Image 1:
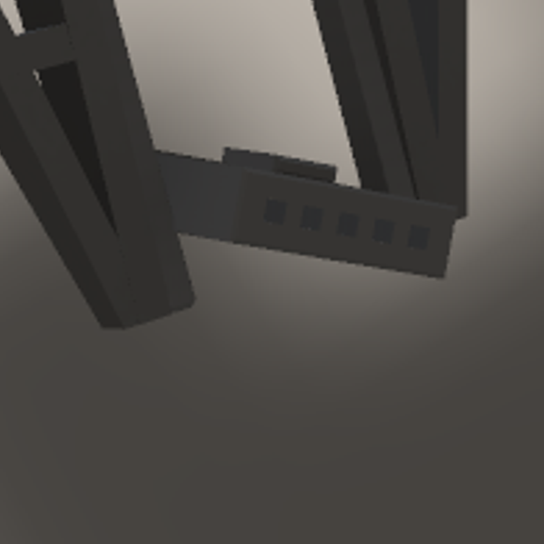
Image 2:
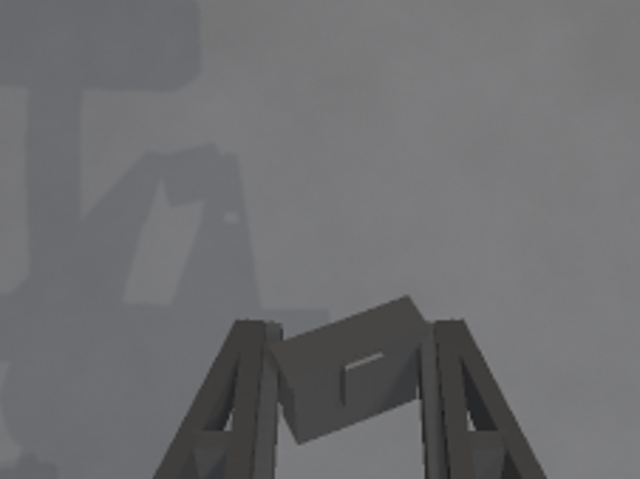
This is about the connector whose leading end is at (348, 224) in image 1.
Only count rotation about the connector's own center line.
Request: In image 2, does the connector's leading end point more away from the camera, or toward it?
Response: Away
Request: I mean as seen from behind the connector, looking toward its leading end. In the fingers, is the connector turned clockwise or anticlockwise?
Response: Anticlockwise
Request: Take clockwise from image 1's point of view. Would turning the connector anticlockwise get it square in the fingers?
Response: Yes
